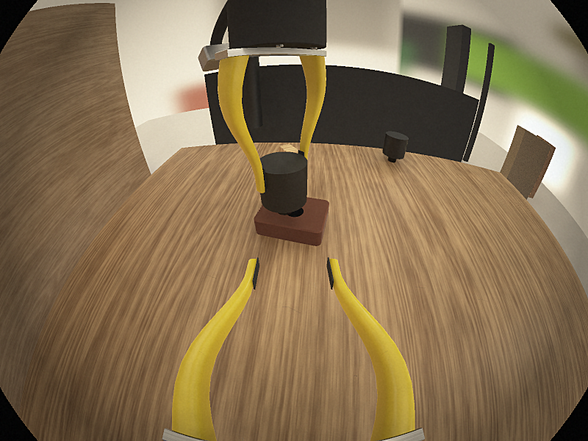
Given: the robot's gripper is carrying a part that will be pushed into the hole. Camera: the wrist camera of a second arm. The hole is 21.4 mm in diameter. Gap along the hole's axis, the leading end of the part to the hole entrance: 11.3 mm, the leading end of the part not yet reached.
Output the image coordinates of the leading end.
[284, 210]

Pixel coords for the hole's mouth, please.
[294, 211]

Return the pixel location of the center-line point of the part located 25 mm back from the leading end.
[283, 191]

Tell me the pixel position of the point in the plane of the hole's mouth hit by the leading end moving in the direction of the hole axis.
[285, 217]

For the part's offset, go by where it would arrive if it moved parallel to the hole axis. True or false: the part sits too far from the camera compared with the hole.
False

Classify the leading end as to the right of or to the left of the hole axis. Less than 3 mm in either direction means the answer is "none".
left

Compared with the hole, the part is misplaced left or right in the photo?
Left

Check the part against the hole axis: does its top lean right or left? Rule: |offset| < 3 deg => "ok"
ok
